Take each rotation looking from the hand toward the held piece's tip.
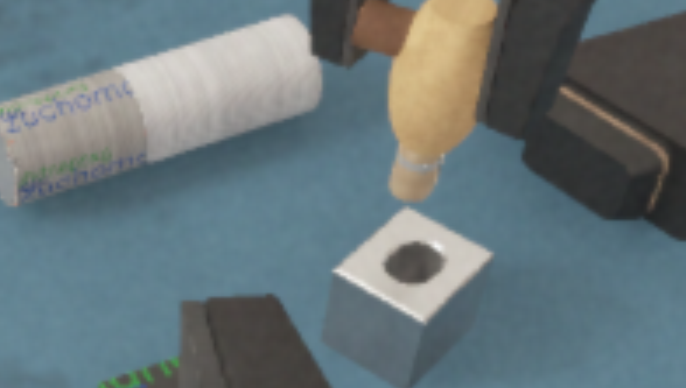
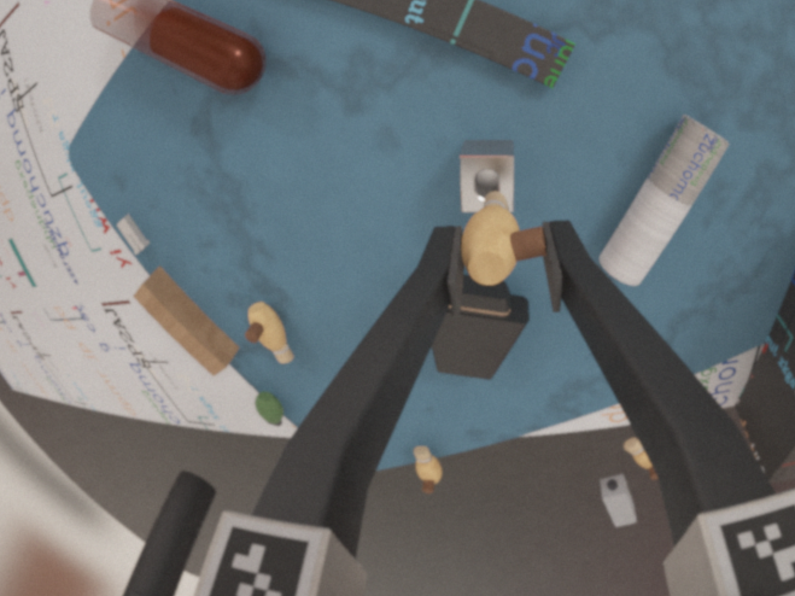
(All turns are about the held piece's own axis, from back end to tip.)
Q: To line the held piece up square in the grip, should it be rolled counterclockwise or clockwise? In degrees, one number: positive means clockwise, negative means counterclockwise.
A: +13
